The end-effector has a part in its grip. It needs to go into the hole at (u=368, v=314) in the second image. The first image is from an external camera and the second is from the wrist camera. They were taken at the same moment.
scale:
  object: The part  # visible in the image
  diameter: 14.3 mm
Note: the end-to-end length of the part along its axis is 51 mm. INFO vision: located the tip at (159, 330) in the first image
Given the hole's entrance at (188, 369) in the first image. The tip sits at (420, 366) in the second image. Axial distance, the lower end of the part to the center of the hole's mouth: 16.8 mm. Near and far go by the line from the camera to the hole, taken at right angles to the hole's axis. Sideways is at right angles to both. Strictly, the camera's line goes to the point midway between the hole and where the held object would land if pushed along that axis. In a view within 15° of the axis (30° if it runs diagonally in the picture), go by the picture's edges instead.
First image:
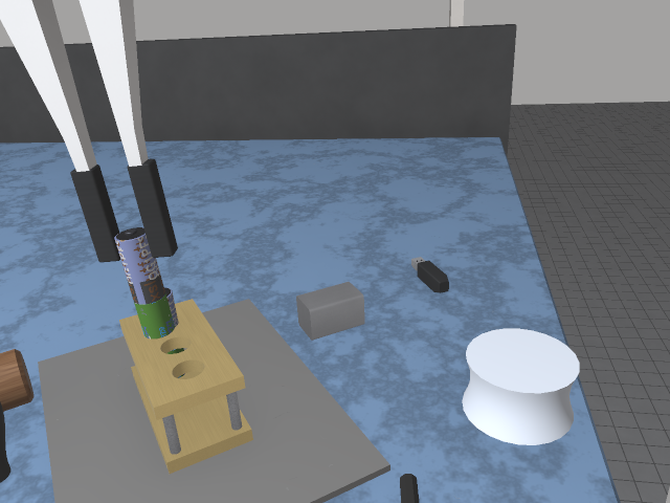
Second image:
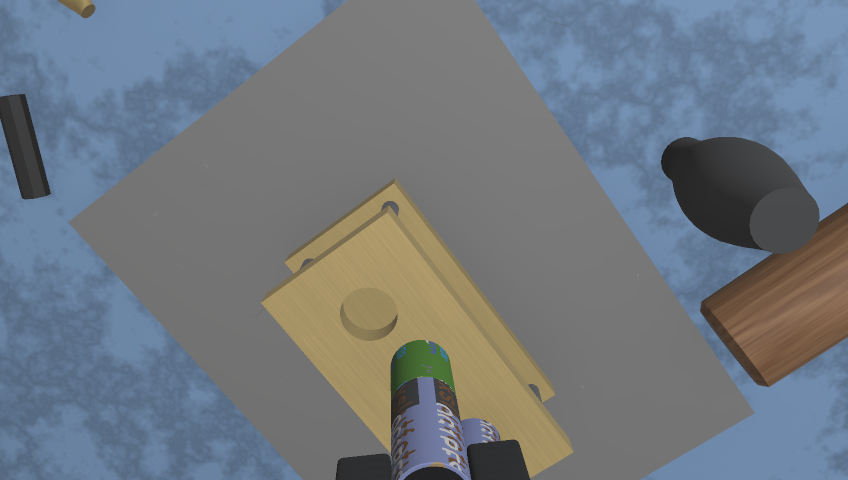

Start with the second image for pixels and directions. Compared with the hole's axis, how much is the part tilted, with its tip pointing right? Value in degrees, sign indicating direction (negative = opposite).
-3
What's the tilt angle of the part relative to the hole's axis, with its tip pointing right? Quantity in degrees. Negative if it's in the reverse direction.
-3
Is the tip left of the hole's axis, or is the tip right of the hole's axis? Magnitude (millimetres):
Right, 14.2 mm
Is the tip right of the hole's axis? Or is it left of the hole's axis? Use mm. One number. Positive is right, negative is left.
14.2
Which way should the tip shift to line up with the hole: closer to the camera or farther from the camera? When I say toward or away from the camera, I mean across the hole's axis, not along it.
Closer
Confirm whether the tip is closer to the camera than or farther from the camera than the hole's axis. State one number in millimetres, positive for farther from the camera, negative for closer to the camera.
4.4
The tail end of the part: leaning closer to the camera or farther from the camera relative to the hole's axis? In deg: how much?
Closer, 1 degree
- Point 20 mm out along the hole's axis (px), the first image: (181, 333)
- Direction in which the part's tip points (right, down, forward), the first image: [0.12, 0.90, 0.42]
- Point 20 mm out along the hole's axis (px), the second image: (361, 349)
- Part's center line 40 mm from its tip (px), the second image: (429, 465)
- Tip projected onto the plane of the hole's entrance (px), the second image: (421, 336)
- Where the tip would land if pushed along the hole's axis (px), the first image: (166, 360)
